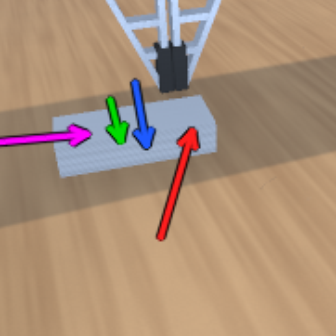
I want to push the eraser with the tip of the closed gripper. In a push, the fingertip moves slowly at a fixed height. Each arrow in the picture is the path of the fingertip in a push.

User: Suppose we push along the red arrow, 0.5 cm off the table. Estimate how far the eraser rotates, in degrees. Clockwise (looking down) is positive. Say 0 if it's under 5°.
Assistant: -22

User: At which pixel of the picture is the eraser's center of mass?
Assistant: [133, 134]

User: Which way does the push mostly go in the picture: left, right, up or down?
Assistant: up

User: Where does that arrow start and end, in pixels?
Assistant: From [160, 237] to [192, 131]
